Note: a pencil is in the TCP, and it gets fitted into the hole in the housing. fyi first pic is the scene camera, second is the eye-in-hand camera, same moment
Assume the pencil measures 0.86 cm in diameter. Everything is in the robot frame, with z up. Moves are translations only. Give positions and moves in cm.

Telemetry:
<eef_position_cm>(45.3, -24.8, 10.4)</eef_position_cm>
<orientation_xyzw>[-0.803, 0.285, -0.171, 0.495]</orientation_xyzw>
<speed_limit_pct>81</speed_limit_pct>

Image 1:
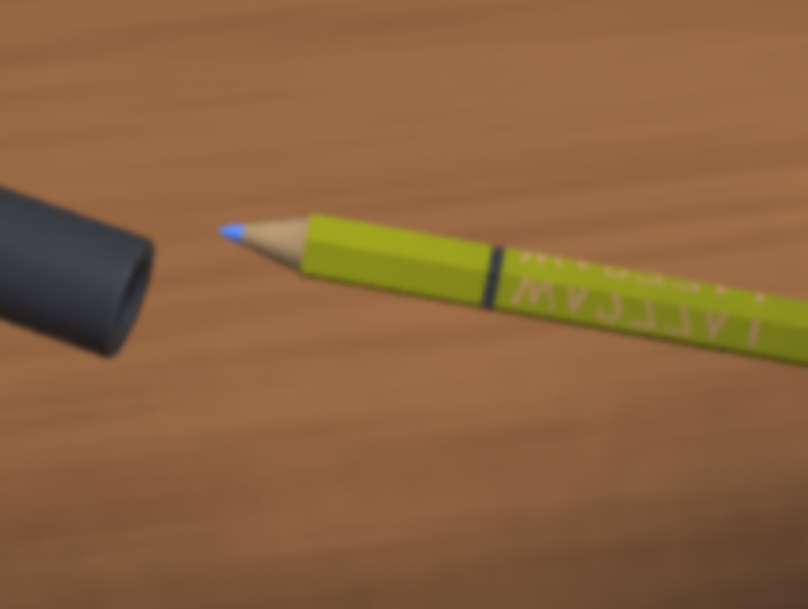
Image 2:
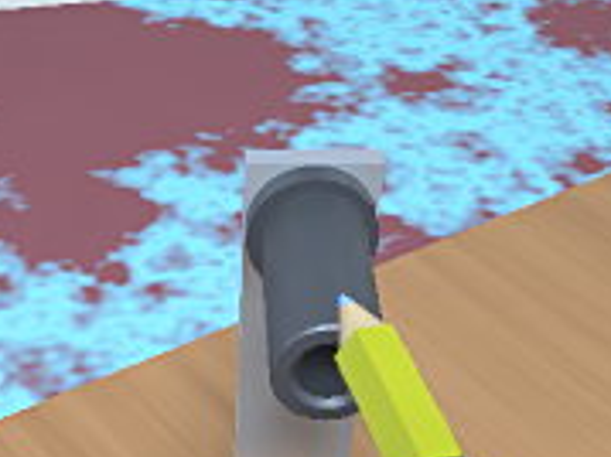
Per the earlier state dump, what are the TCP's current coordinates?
(45.3, -24.8, 10.4)

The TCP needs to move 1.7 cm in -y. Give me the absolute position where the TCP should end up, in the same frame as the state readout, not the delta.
(45.3, -26.5, 10.4)

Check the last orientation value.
[-0.803, 0.285, -0.171, 0.495]
